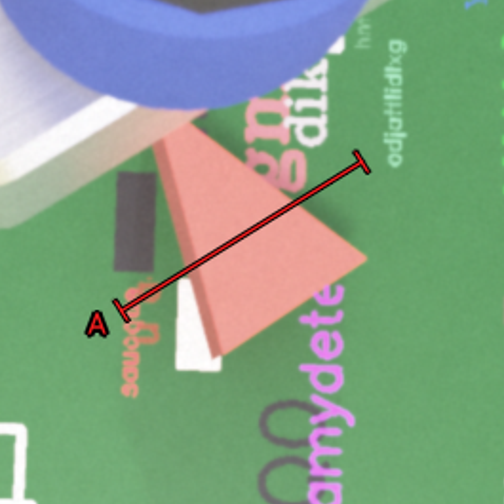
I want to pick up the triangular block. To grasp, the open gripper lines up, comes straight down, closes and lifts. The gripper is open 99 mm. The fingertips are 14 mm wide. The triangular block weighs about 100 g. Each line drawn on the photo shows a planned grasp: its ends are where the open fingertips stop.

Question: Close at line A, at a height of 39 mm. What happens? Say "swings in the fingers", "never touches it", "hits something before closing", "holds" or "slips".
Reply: holds
